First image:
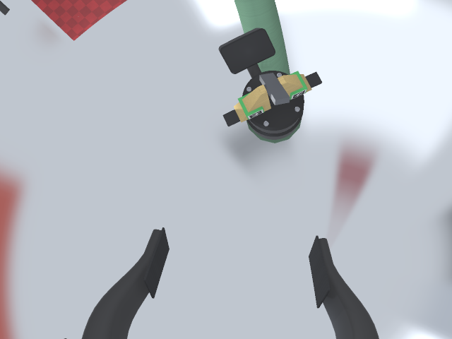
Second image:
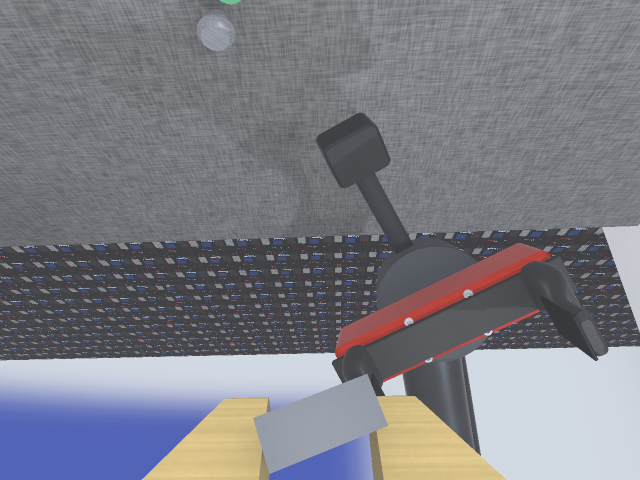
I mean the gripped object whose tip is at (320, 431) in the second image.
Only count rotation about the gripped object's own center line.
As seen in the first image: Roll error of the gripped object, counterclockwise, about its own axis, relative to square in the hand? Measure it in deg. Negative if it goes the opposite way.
-20
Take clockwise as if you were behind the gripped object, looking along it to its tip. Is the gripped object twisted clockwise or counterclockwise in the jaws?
counterclockwise
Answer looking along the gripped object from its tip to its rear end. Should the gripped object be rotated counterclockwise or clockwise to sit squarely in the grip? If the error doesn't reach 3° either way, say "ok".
counterclockwise
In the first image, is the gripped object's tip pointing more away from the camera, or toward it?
toward
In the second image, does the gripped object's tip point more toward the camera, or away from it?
away
